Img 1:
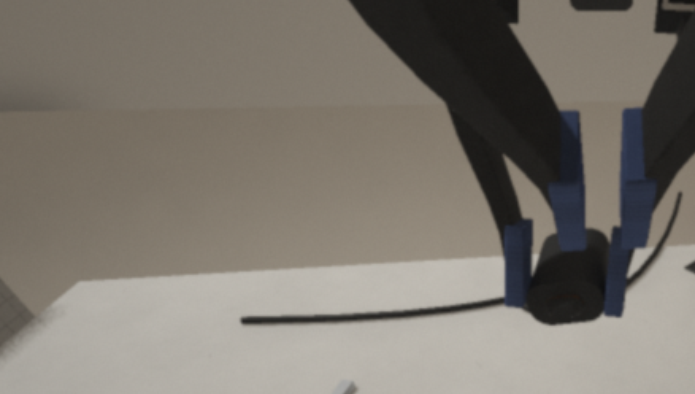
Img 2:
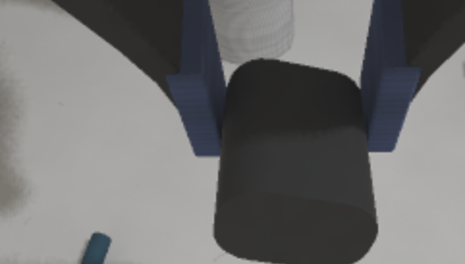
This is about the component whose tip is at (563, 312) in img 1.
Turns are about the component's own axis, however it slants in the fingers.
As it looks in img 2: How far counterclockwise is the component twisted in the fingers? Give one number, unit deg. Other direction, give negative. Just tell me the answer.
-15
